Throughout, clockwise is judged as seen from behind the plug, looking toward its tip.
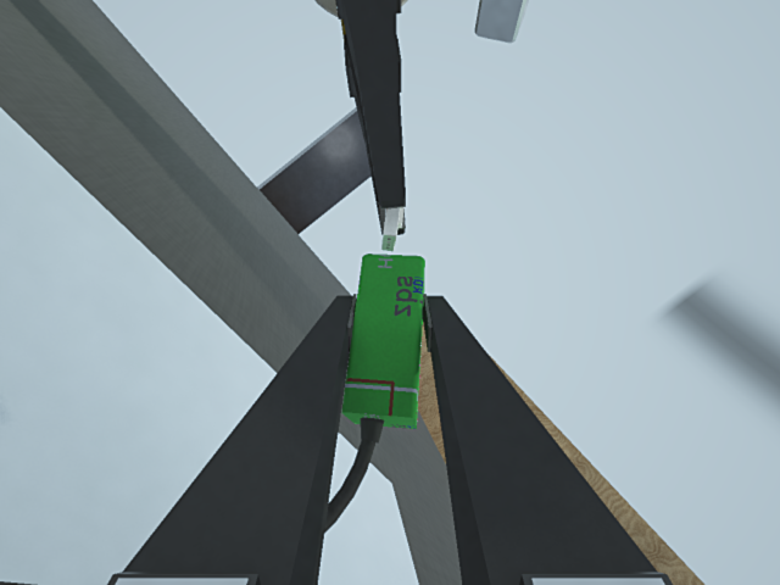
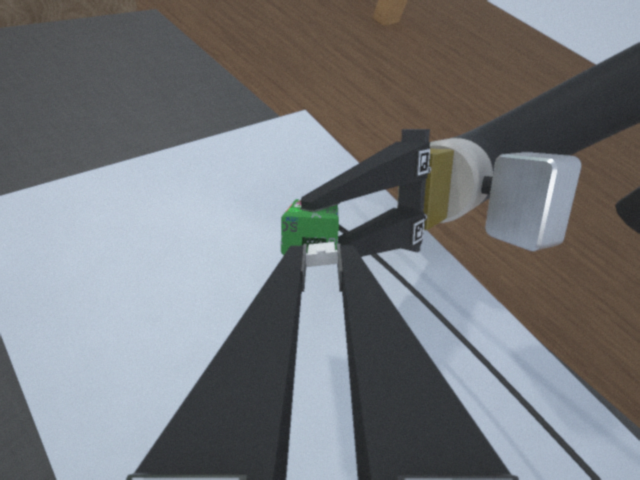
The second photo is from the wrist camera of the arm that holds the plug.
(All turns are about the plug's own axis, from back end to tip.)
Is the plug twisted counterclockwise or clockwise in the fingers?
counterclockwise
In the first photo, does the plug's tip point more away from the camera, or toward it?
toward
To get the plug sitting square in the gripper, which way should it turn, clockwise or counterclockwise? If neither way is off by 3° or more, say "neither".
clockwise
